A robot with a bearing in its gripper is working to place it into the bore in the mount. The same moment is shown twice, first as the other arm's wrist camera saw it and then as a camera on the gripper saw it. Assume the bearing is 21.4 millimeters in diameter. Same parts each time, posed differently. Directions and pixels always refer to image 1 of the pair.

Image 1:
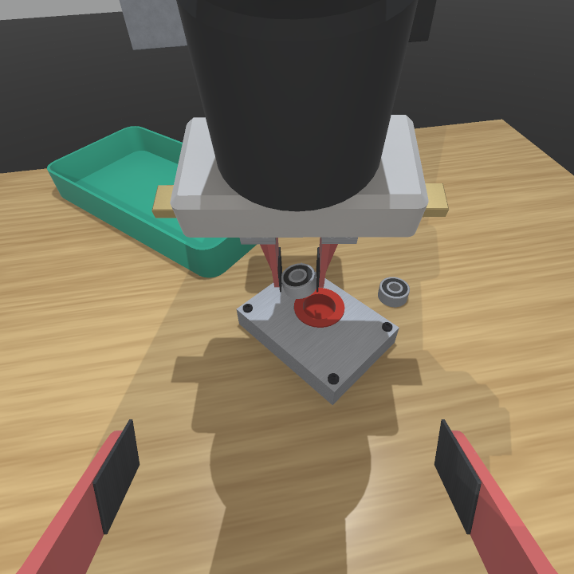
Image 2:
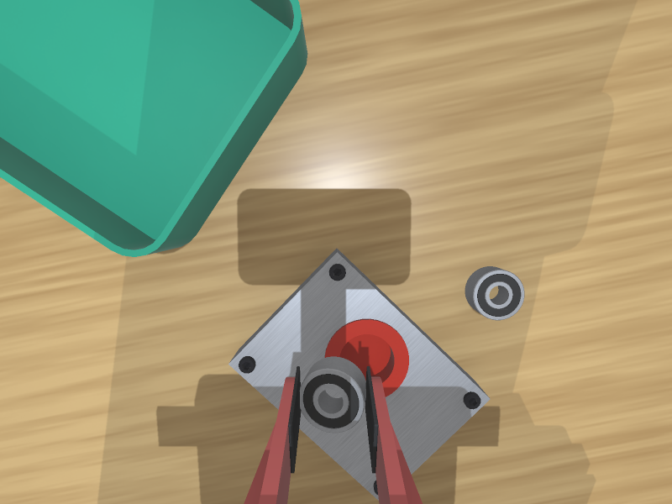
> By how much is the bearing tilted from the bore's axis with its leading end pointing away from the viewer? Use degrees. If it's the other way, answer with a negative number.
1
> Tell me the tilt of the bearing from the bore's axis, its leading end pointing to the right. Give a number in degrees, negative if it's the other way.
11
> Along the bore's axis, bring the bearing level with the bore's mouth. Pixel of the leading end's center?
(300, 306)

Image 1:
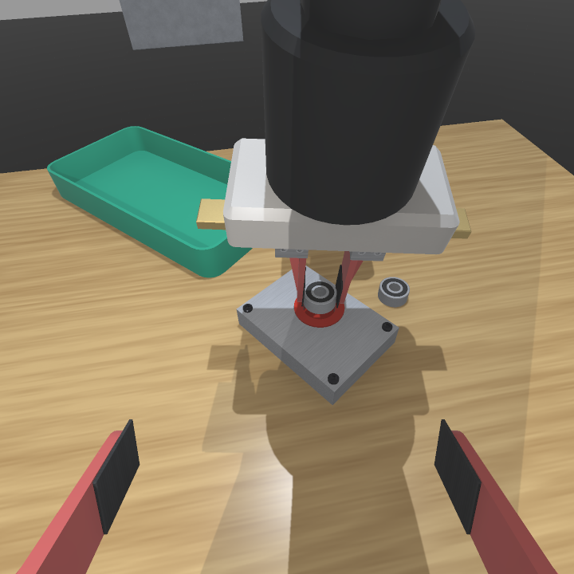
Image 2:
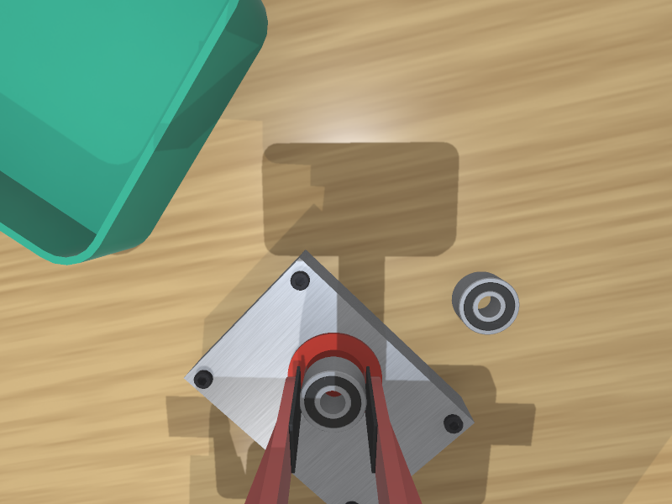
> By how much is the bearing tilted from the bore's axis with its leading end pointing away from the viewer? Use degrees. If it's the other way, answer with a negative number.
0
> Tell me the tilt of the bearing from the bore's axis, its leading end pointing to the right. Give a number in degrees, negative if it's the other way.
0
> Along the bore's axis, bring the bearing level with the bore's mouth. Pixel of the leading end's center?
(319, 306)

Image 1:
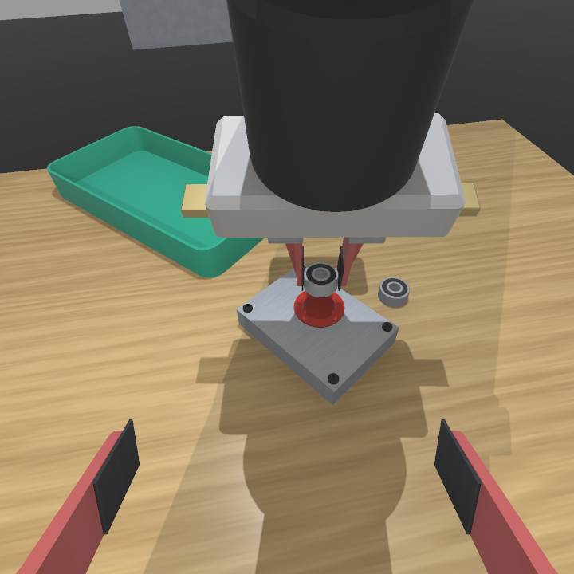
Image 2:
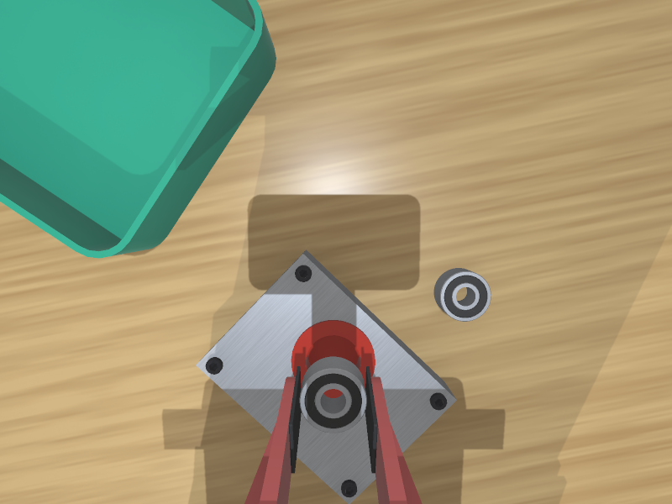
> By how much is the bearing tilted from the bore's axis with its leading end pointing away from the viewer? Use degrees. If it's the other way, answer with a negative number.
0
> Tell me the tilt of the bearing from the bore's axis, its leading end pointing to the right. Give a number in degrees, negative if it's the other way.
0
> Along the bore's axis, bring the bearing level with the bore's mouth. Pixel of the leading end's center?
(319, 306)
